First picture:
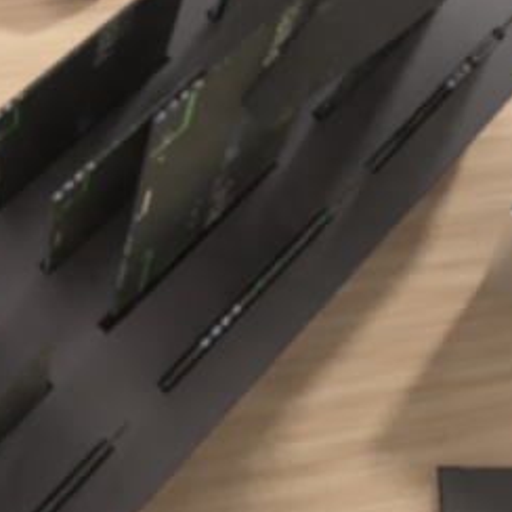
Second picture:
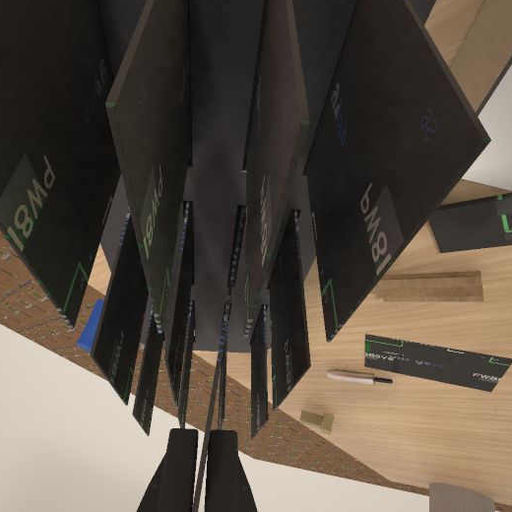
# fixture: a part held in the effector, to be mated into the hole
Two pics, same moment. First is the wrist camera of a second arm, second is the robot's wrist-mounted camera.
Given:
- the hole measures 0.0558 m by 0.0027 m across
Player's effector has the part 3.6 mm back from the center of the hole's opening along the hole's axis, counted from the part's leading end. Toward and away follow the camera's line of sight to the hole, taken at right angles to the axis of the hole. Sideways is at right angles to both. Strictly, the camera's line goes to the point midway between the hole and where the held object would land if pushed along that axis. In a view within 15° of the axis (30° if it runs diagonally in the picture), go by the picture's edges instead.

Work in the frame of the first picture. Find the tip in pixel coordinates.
(199, 231)
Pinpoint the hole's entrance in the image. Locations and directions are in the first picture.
(192, 239)
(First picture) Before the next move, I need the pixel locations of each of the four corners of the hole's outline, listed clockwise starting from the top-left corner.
(97, 324), (270, 155), (278, 163), (106, 333)
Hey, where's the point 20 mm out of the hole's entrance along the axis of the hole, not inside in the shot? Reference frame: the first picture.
(206, 215)
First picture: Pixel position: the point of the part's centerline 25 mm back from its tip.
(216, 183)
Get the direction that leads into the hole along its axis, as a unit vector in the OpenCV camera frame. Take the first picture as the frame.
[-0.24, 0.38, 0.89]
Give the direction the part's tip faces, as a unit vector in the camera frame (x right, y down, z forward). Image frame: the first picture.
[-0.23, 0.50, 0.84]
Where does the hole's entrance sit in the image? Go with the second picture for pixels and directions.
(235, 253)
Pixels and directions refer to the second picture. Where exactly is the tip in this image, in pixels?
(235, 258)
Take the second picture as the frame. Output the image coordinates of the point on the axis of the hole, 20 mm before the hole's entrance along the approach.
(234, 298)
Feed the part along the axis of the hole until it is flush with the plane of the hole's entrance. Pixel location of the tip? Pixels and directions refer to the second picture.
(236, 250)
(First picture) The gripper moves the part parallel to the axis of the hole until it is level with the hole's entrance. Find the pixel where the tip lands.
(197, 235)
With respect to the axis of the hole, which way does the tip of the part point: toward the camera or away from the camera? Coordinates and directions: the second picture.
away
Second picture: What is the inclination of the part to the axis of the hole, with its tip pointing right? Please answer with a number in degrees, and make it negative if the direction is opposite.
6
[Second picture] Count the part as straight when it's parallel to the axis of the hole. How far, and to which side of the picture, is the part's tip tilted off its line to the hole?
6° to the right
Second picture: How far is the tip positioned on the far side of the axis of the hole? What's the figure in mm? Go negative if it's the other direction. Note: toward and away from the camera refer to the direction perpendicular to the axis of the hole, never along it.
-1.4
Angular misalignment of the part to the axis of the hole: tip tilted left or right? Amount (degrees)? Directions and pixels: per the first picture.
4° right
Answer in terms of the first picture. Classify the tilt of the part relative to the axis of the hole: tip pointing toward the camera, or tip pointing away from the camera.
toward
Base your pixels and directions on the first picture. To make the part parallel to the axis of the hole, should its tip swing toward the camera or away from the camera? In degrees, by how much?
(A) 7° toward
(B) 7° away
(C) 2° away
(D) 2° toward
B
